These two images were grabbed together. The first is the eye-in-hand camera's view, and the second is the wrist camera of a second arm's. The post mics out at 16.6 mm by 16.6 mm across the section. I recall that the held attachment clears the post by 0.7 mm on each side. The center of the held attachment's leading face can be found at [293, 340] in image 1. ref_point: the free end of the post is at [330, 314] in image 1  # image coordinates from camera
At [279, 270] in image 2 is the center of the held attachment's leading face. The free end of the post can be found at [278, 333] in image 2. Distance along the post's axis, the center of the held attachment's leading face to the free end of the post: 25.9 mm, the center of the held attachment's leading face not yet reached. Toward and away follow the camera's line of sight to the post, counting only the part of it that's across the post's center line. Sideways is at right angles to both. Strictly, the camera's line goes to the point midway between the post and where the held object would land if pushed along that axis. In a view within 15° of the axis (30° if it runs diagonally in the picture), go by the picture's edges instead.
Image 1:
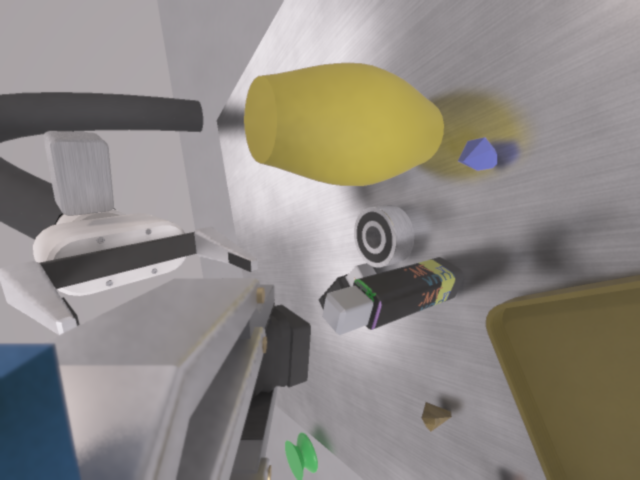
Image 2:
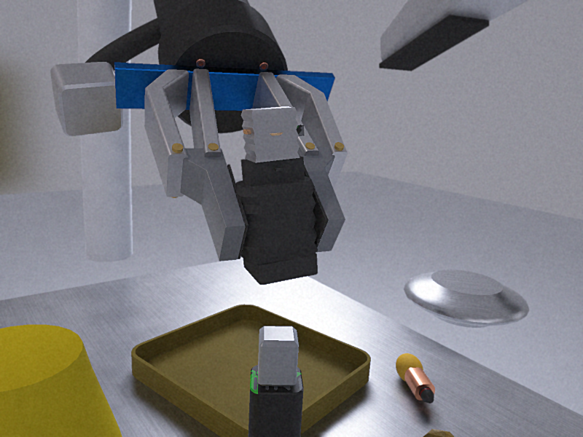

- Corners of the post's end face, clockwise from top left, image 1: [325, 297], [340, 313], [335, 332], [322, 316]
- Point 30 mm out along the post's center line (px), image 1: [277, 332]
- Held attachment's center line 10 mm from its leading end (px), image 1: [273, 345]
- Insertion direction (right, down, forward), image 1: [0.83, -0.13, 0.54]
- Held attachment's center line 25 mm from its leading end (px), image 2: [275, 214]
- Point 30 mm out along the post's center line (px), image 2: [281, 267]
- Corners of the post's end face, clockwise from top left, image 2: [263, 326], [292, 326], [294, 340], [263, 340]
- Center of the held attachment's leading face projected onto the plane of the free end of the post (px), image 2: [277, 324]
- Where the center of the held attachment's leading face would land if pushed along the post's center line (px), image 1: [339, 324]
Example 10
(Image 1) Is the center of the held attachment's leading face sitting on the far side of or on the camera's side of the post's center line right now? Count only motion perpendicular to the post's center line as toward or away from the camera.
Camera's side
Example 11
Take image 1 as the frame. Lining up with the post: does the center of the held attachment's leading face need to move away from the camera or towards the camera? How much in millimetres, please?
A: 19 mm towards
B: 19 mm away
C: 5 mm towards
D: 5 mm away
D
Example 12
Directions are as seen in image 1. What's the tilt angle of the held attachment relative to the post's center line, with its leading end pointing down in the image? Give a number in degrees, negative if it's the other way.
4
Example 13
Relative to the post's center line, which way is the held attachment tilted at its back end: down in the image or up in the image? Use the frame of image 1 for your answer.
Up
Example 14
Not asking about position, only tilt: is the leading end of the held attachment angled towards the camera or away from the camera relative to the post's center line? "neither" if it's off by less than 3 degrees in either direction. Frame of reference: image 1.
Away
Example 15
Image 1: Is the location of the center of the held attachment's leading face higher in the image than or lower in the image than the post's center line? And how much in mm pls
6 mm lower
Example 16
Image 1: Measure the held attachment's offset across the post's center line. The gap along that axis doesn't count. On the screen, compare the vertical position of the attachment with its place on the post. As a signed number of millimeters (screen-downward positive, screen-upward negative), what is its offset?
+6 mm
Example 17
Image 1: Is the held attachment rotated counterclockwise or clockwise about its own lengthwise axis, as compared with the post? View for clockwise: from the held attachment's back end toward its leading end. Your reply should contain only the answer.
Counterclockwise
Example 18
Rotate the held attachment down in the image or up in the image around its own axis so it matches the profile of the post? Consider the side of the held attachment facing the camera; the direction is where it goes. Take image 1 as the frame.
Down
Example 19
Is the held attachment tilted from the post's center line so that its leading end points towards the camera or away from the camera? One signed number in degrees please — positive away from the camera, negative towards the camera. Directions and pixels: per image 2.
1
